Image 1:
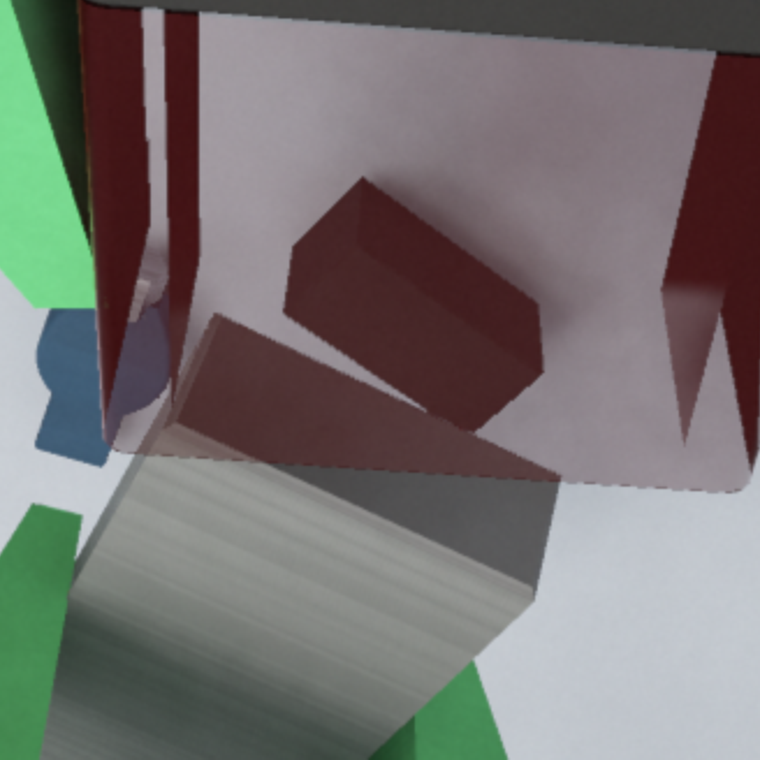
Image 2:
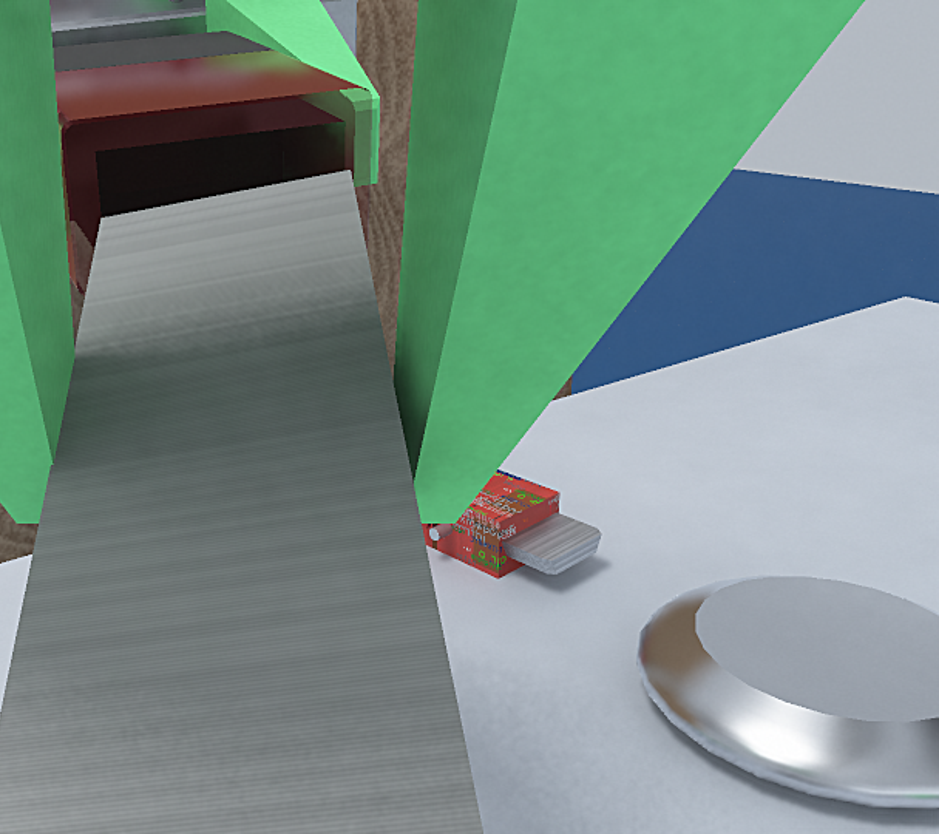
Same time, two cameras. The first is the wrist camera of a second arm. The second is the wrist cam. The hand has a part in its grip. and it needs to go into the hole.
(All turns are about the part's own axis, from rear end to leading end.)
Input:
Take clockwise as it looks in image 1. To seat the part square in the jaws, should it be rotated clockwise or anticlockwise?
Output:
anticlockwise

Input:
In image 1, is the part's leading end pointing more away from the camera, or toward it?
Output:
toward

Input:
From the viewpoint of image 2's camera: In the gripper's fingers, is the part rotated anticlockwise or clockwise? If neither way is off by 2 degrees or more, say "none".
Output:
anticlockwise
